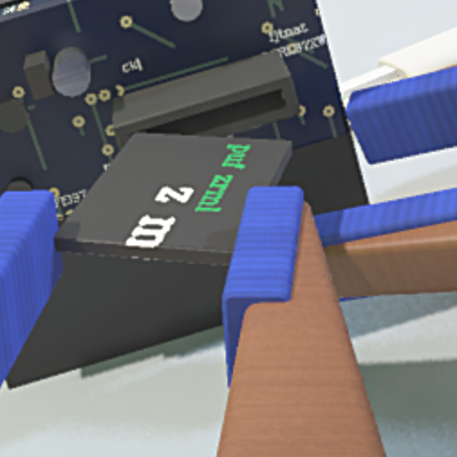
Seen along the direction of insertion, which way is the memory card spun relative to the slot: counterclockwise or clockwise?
It's spun clockwise.
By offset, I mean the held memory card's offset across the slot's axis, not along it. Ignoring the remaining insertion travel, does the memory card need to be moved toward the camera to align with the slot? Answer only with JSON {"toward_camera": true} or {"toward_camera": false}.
{"toward_camera": false}
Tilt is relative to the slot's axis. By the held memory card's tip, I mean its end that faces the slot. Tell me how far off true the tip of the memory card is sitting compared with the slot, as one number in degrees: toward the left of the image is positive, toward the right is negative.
-22°
